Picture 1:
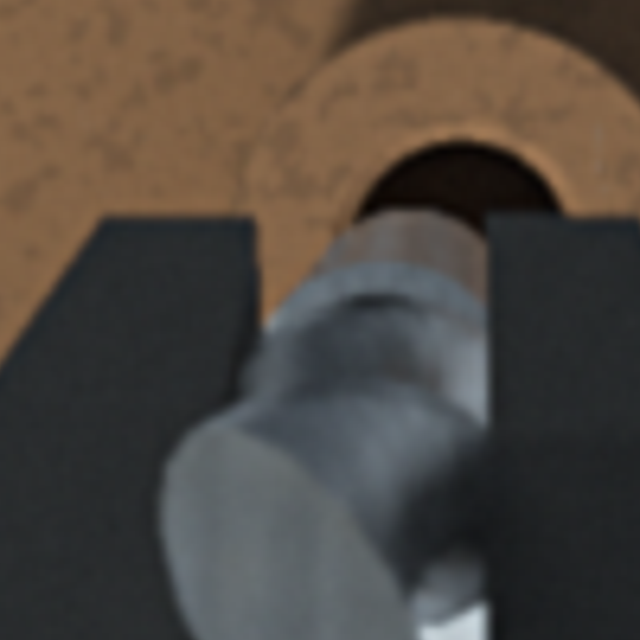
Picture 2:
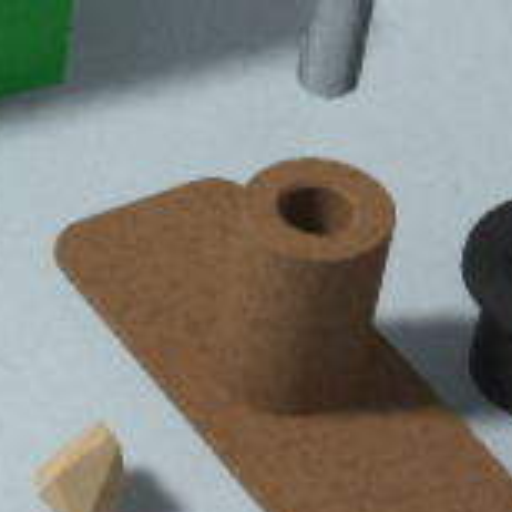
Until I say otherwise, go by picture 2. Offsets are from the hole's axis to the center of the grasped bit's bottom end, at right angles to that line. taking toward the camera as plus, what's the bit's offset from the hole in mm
-0.7 mm
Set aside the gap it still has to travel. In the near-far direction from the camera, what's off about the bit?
It's too far from the camera.
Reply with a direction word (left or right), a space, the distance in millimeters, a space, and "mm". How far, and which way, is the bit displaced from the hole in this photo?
left 2.8 mm
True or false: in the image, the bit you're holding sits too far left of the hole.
True
